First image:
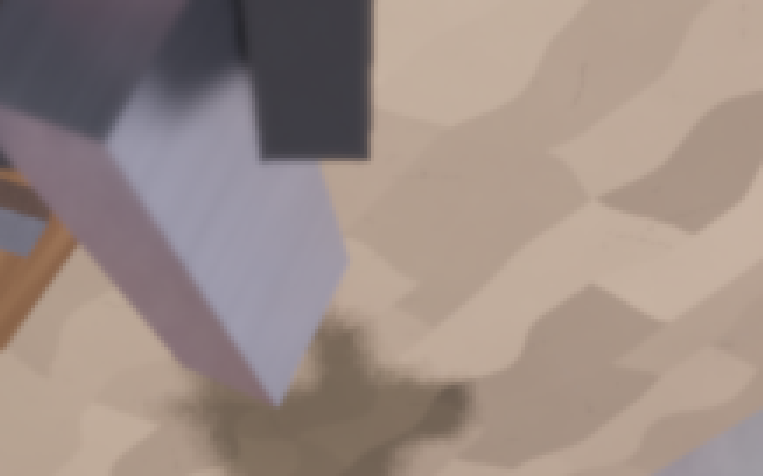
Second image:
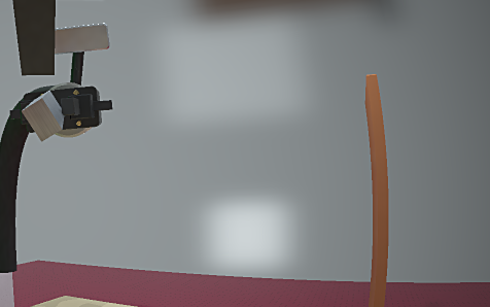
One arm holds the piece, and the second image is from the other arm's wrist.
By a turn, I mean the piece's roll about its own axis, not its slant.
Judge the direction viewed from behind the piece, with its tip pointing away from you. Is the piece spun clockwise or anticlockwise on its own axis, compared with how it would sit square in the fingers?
clockwise
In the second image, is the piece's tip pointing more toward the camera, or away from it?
toward
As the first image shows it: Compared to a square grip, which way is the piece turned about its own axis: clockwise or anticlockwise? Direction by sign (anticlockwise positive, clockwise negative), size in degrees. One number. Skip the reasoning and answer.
-26
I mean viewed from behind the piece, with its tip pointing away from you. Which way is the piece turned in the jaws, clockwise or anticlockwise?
clockwise
